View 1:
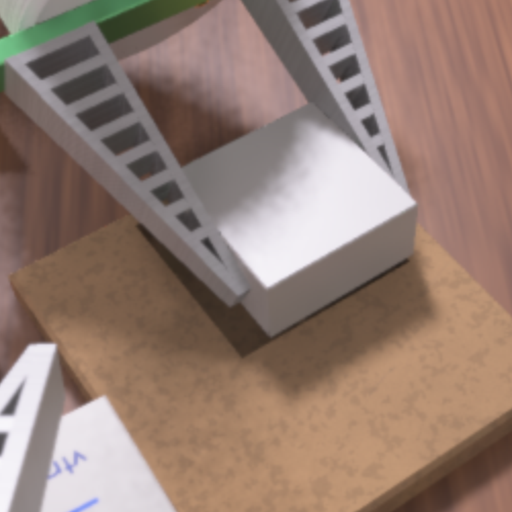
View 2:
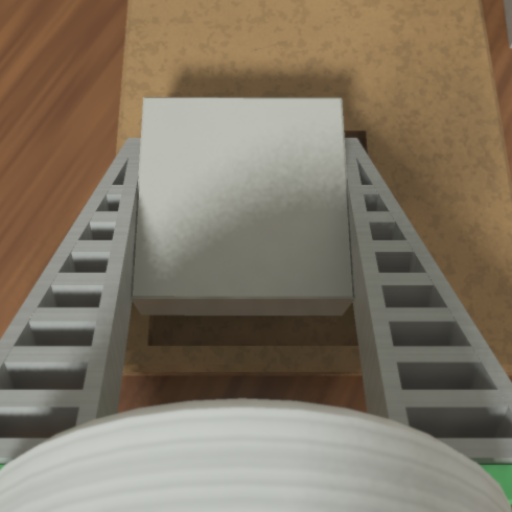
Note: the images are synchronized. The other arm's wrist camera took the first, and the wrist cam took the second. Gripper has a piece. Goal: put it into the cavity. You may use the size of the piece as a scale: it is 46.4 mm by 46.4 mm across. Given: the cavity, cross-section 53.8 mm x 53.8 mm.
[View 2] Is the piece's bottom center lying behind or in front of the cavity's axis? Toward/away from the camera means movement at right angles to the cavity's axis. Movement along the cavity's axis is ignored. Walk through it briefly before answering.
View 2: bottom at (241, 218), cavity at (263, 231)
View 1: bottom at (293, 240), cavity at (270, 243)
Let g be the gap along the axis, d the offset away from view 2's camera, and s the offset to the right in view 2
s ≈ -5.5 mm
In view 2 it looks 2.4 mm out along the axis: 0.28 g + 0.96 d + 0.05 s = 2.4
In view 1 it looks 0.6 mm out along the axis: 0.63 g - 0.67 d - 0.38 s = 0.6
Solving: g = 0.5 mm, d = 2.7 mm
Answer: behind
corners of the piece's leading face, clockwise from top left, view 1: (178, 225), (312, 154), (410, 254), (270, 336)
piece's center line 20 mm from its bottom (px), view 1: (291, 190)
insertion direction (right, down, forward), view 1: [0.00, 0.59, 0.81]
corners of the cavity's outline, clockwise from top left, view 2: (159, 130), (365, 130), (383, 345), (147, 345)
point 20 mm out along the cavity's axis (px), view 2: (266, 205)
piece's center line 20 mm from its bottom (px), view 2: (242, 192)
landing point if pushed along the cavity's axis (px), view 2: (241, 219)
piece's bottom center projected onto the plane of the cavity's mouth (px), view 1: (293, 241)
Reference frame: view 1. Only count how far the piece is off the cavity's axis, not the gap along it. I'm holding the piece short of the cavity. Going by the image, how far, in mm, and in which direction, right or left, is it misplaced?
6.1 mm, right
